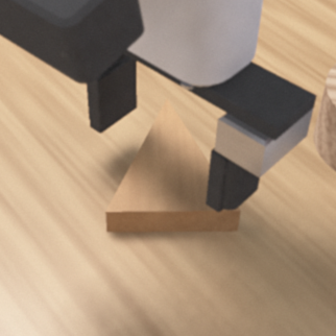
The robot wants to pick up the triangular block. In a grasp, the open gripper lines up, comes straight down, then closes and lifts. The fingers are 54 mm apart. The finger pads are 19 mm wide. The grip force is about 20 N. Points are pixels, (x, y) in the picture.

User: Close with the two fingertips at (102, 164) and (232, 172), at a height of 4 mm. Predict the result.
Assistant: It's held firmly, and lifts cleanly.
